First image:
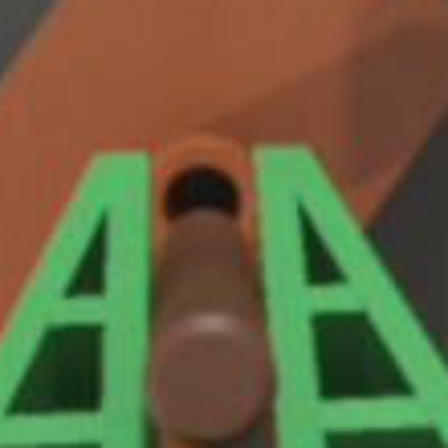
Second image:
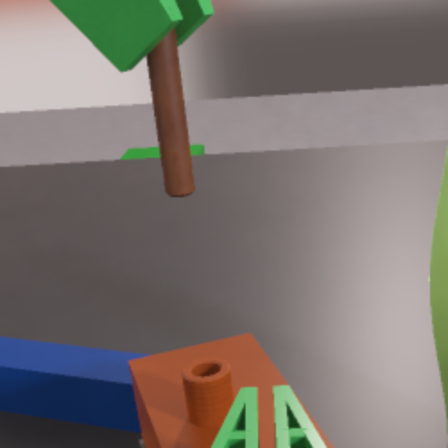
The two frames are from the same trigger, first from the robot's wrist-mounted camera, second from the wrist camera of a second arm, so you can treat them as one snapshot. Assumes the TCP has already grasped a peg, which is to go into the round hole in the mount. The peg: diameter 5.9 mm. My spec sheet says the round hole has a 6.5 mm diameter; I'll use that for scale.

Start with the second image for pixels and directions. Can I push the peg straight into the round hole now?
Yes. It's lined up and straight, so slide it straight in.
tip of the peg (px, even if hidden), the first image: (204, 253)
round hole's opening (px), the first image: (202, 205)
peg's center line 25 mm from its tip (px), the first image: (206, 291)
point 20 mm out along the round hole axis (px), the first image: (204, 225)
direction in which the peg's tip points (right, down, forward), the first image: [-0.05, 0.03, 1.00]
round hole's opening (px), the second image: (205, 368)
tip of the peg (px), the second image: (180, 193)
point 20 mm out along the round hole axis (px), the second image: (194, 285)
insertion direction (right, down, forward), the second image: [0.07, 0.89, 0.45]
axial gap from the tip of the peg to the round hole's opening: 39.9 mm
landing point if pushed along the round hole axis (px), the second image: (205, 367)
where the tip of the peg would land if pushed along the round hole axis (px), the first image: (202, 207)
